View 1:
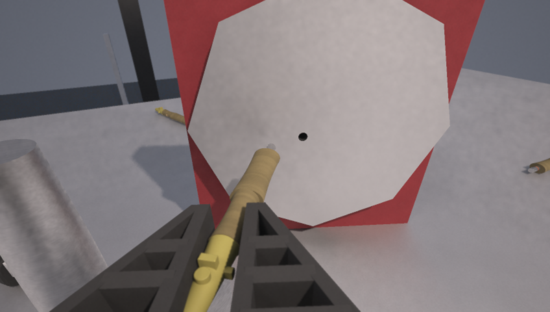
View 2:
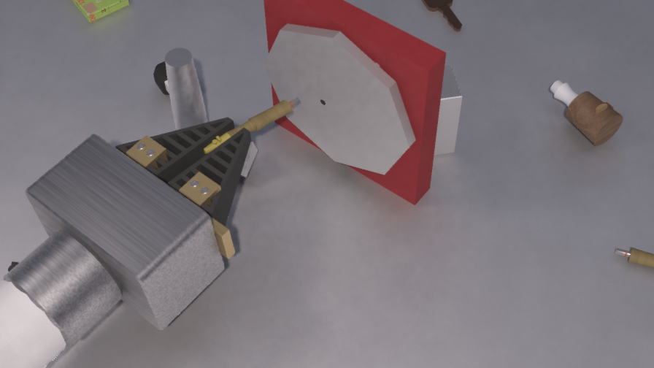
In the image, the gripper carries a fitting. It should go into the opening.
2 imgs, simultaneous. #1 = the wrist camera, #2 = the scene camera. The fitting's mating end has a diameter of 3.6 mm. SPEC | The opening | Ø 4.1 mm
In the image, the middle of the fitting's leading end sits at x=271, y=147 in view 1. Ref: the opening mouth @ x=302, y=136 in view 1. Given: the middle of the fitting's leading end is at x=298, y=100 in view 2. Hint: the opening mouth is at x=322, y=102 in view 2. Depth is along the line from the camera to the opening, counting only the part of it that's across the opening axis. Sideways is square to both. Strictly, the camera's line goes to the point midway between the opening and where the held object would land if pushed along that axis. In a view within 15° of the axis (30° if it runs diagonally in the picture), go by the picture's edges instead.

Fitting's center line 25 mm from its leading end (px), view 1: x=255, y=181
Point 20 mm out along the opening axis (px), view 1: x=311, y=161
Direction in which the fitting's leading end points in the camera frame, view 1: [0.19, -0.45, 0.87]
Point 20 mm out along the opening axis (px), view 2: x=302, y=121
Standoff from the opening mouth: 7.0 mm
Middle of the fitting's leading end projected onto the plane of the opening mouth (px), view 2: x=305, y=93
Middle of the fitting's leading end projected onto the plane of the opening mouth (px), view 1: x=270, y=139
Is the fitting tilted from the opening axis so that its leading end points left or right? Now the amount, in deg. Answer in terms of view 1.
14° right
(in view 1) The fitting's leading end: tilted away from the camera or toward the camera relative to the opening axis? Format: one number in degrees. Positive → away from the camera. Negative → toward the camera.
5
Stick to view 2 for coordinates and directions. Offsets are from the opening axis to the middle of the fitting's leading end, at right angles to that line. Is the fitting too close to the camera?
No.
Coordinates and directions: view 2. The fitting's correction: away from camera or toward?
Toward the camera.
